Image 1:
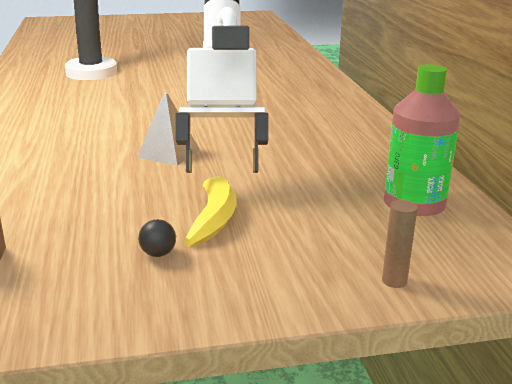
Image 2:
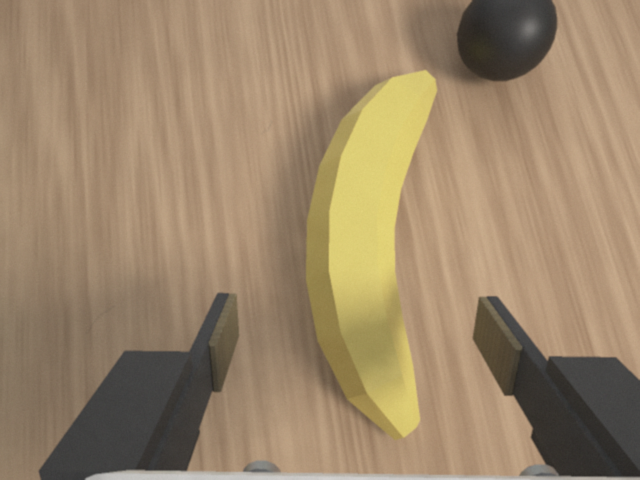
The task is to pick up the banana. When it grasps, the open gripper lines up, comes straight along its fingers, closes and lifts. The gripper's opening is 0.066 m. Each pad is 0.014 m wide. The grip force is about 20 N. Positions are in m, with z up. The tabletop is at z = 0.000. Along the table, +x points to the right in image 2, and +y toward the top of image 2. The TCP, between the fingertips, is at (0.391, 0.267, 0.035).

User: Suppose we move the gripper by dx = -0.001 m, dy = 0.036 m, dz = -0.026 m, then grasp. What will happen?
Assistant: It's held firmly, and lifts cleanly.
